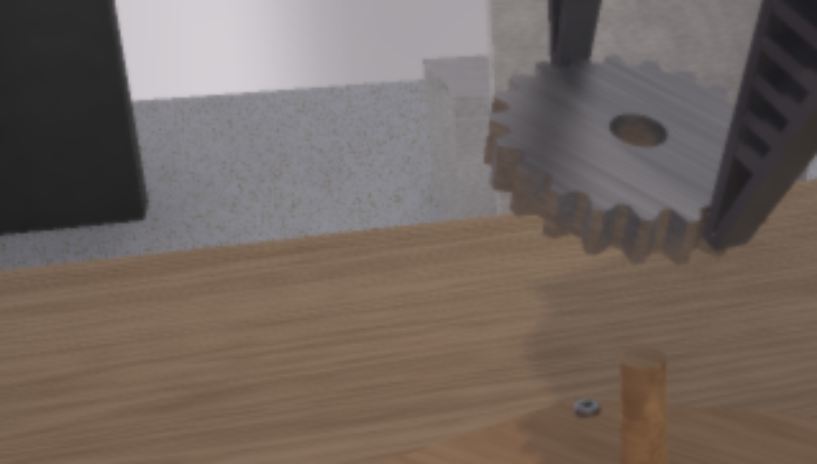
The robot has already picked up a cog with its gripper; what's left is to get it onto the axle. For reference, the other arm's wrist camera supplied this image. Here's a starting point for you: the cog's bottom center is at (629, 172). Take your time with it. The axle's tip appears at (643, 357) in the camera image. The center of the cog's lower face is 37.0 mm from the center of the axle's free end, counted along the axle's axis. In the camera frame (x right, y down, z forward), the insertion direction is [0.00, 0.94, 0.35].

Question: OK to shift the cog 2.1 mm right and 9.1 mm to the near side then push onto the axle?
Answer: No. That move goes the wrong way. Swing the cog's upper end 11 deg left and 17 deg to the far side, pivoting on its bottom. Move the cog 2.1 mm right and 9.1 mm to the far side. Then push it straight on.
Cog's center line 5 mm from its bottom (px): (635, 145)
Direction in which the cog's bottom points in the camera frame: [-0.19, 0.78, 0.60]
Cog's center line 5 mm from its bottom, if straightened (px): (629, 141)
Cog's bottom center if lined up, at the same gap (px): (642, 155)
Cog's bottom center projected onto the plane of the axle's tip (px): (631, 381)
